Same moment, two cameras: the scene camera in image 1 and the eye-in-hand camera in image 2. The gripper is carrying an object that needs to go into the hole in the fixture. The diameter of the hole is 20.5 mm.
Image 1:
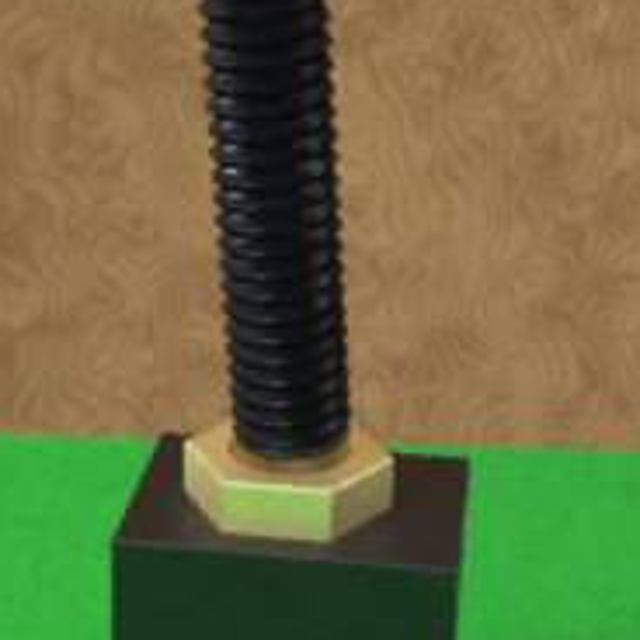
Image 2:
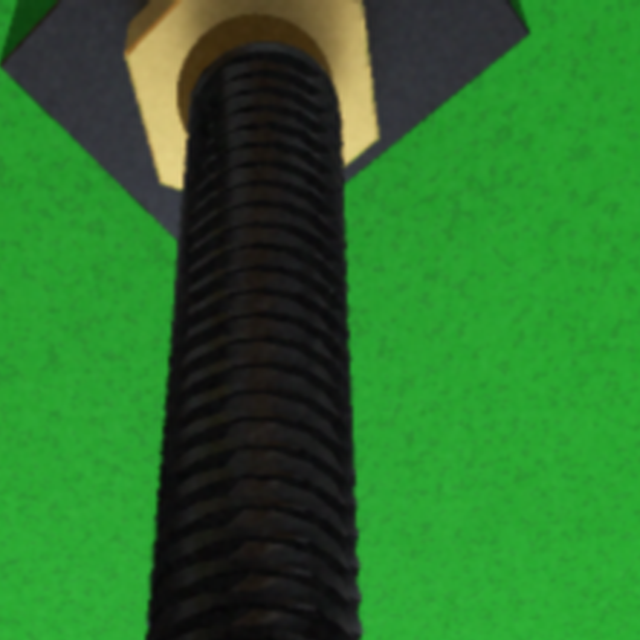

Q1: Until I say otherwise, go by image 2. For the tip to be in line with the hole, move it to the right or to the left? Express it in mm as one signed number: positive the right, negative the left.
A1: -1.3

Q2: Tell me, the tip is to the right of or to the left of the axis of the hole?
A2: Right
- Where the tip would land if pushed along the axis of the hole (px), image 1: (292, 452)

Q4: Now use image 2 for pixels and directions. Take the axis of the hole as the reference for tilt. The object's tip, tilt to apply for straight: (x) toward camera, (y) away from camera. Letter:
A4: y
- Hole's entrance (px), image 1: (289, 448)
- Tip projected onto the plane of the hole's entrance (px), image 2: (265, 102)

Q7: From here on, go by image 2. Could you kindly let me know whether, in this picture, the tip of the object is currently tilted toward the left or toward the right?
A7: The tip is tilted toward the right.
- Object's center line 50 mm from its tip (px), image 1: (273, 139)
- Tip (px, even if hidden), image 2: (265, 113)
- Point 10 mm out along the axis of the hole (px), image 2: (255, 136)
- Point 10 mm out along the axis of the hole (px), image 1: (291, 392)
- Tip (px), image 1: (292, 435)
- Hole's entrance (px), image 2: (255, 98)

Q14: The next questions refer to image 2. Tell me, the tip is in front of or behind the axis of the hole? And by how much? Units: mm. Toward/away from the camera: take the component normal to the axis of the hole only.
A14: Behind, 0.5 mm
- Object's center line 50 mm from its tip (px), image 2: (259, 385)
